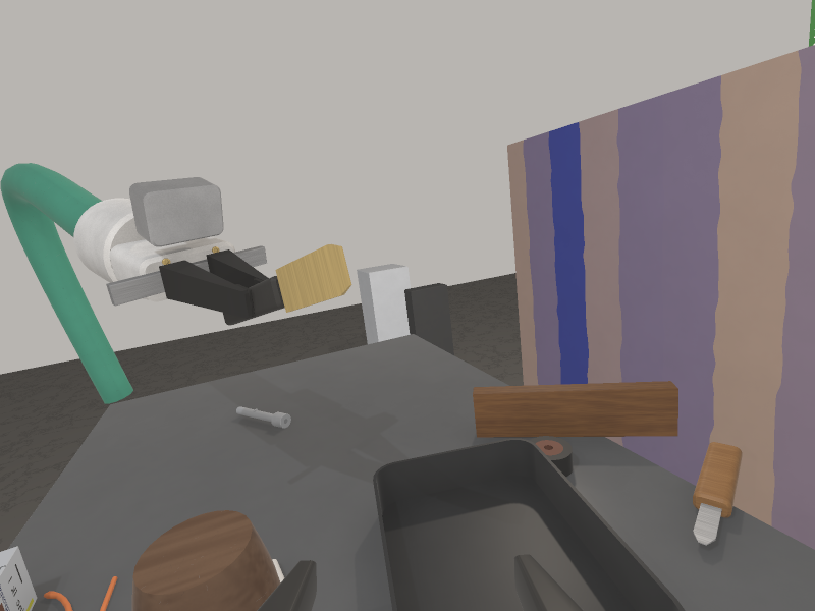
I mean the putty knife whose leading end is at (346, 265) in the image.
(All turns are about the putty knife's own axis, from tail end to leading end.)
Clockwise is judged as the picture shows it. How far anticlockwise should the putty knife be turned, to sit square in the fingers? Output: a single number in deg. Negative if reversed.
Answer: 8.3
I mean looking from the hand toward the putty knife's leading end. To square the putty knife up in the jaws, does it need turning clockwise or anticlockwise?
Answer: clockwise
